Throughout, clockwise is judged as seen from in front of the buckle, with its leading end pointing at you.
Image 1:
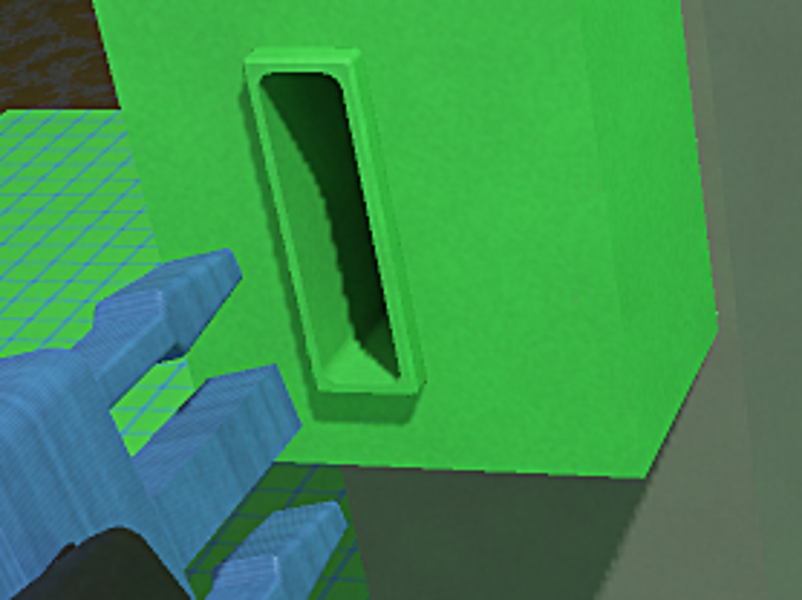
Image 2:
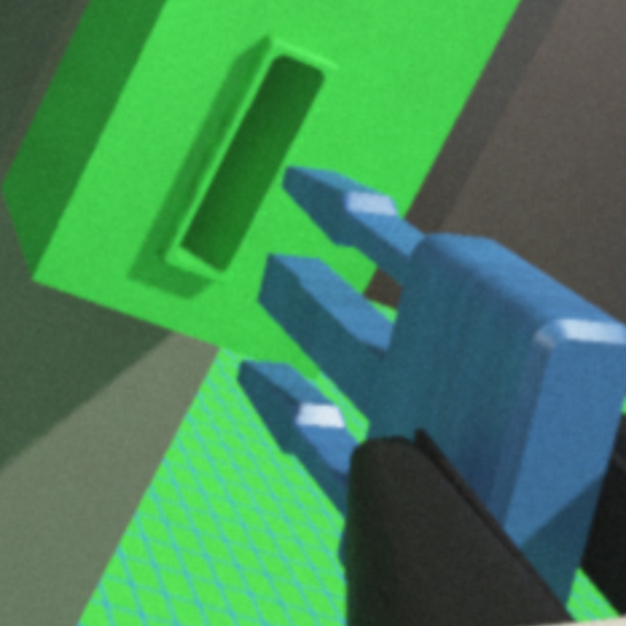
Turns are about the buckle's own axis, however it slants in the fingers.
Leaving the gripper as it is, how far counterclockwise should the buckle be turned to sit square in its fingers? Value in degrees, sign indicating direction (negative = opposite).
-13

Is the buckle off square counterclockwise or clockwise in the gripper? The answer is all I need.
Counterclockwise
